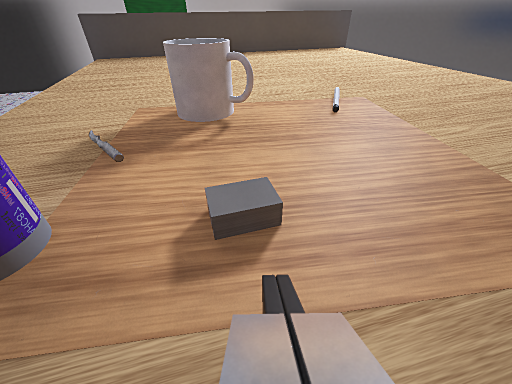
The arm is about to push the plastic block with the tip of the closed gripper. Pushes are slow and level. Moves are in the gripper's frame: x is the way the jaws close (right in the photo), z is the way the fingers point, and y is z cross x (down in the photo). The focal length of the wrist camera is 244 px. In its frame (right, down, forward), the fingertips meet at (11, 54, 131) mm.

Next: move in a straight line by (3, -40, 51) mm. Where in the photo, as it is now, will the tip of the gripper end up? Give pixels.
(273, 212)

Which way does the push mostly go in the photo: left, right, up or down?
up

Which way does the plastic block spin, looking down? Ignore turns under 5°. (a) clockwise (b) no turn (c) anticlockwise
c

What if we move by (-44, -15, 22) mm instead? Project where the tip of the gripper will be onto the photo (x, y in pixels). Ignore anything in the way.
(202, 256)

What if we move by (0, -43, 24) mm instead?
(271, 209)
